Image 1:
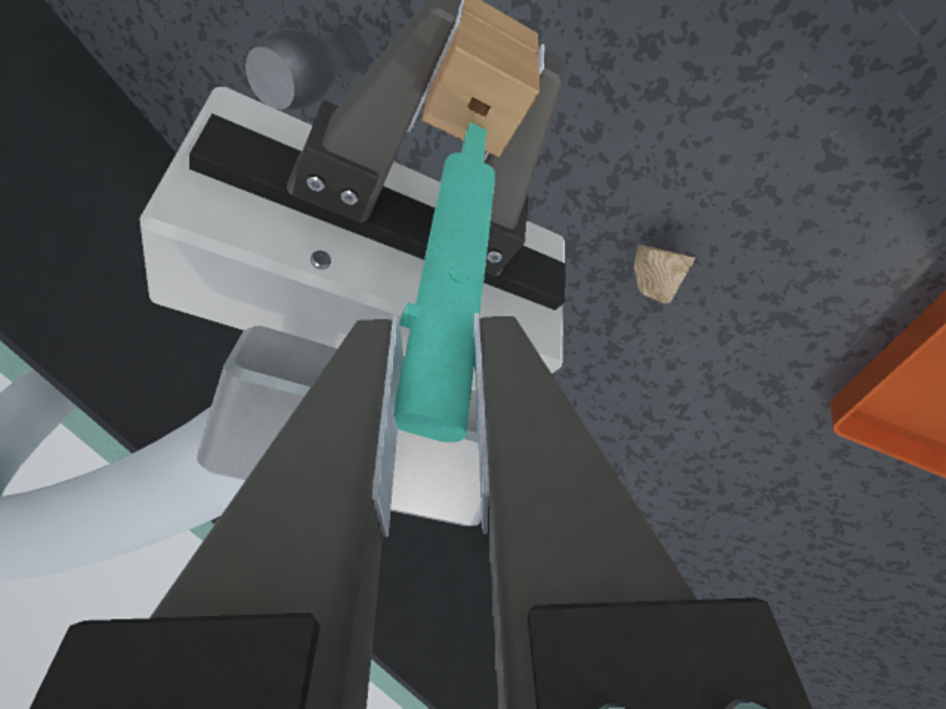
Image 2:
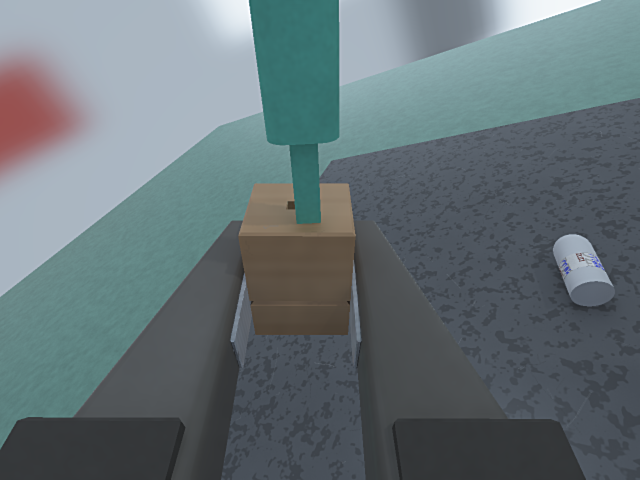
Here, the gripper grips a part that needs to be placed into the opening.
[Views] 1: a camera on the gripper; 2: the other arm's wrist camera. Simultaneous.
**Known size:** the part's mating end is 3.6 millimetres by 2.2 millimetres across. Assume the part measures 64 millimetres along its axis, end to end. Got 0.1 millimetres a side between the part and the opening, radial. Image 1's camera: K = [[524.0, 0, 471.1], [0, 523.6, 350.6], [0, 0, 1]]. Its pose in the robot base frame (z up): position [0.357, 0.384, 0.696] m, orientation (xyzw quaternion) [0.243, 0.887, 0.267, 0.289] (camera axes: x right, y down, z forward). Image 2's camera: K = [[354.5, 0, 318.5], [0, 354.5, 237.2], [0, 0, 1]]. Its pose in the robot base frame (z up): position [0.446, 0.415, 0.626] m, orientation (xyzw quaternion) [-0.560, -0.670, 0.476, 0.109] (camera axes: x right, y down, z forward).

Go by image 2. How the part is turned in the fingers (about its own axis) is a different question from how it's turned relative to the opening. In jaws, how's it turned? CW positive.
+24°
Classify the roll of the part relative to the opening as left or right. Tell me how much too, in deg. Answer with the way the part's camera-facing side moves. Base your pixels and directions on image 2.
right, 2°
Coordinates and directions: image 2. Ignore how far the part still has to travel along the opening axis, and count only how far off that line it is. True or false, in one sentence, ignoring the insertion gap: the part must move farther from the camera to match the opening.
True, it must move farther from the camera.
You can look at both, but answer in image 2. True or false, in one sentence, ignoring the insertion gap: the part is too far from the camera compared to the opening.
False, it is not too far from the camera.
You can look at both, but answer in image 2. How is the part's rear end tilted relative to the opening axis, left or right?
left
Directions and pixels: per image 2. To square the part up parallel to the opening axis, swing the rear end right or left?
right
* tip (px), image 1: [476, 130]
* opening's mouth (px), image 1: [478, 107]
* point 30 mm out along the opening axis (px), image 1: [468, 215]
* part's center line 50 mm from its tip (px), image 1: [443, 335]
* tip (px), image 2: [308, 219]
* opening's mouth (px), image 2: [299, 205]
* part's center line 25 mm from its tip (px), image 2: [295, 25]
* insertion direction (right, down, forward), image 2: [0.00, 0.80, 0.61]
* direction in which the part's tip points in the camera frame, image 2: [0.04, 0.79, 0.61]
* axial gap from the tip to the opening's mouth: 0 mm
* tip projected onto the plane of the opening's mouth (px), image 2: [308, 220]
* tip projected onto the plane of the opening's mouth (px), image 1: [476, 130]
